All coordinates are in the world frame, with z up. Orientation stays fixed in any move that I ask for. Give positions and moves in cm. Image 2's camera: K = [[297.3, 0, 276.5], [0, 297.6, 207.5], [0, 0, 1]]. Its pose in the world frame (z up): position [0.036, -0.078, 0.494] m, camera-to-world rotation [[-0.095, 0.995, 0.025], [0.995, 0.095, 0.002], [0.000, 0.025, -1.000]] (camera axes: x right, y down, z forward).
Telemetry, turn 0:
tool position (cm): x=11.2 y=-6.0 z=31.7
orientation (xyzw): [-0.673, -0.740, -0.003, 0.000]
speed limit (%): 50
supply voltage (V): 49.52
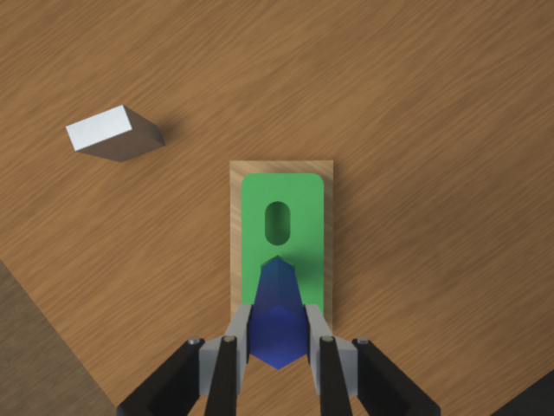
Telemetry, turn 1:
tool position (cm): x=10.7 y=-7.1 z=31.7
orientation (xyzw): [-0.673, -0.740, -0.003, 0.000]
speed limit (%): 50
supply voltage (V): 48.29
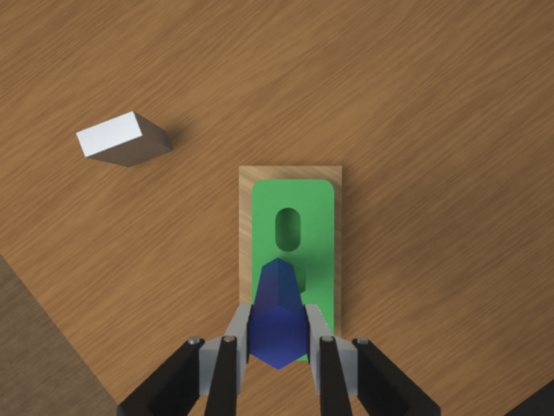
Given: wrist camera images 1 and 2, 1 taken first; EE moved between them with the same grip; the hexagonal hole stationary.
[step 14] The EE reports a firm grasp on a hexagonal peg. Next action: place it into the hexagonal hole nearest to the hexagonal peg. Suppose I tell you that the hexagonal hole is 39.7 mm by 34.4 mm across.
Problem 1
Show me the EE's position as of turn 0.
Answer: x=11.2 y=-6.0 z=31.7

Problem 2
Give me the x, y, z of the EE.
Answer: x=10.7 y=-7.1 z=31.7
